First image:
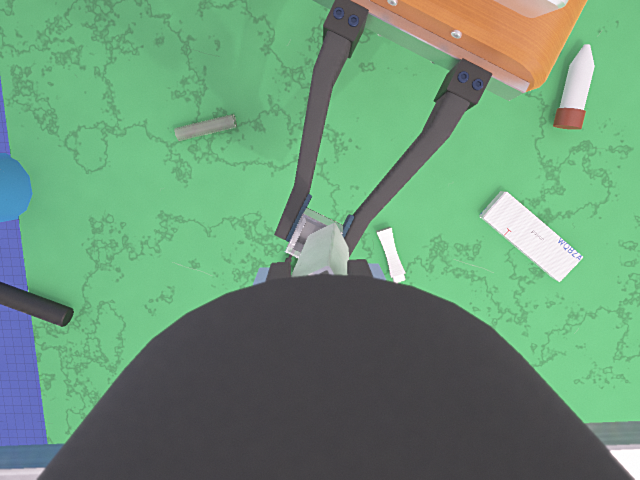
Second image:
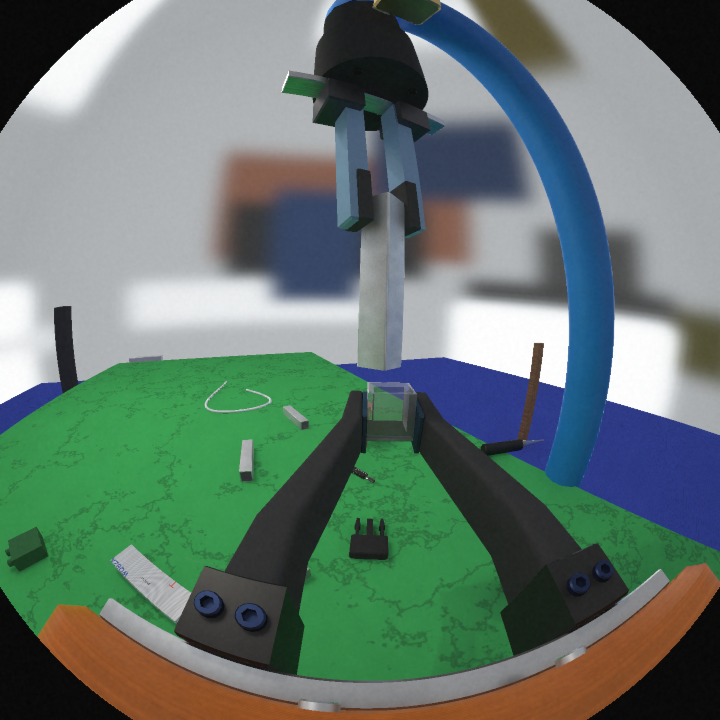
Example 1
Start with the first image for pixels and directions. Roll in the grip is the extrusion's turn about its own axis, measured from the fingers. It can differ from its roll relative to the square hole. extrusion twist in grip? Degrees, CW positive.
-25.2°

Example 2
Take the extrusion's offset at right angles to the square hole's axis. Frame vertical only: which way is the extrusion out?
Toward the top

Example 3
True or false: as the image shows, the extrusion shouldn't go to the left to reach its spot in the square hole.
False

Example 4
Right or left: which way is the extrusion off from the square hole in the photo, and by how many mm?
Right, 7.9 mm
